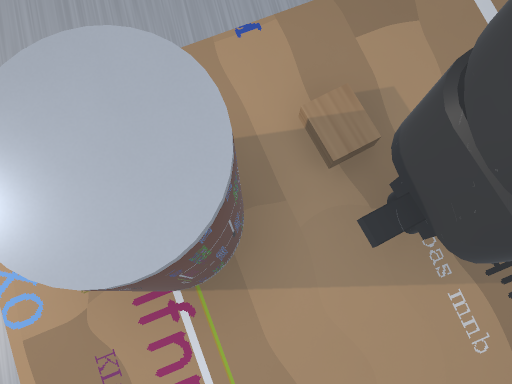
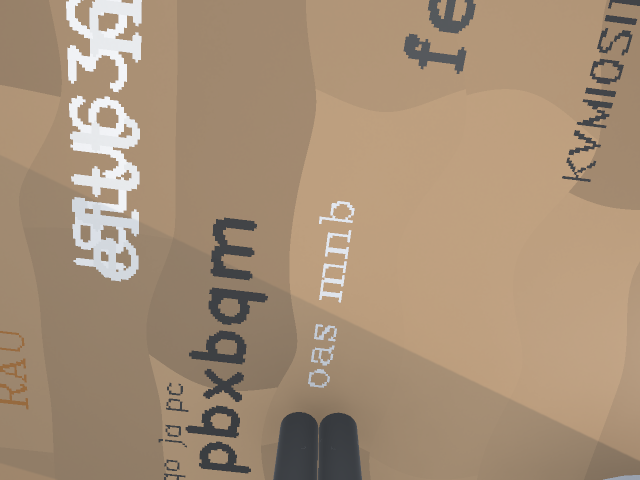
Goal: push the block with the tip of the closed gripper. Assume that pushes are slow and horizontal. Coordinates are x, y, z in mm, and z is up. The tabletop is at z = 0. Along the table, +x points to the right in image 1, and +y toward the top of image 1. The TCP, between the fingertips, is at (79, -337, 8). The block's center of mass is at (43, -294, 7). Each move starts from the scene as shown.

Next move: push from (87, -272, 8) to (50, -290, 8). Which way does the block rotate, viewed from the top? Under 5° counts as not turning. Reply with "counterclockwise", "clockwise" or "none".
none

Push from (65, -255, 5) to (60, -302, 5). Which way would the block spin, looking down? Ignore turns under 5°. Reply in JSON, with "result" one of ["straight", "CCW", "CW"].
{"result": "CW"}

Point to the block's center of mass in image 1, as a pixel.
(338, 126)
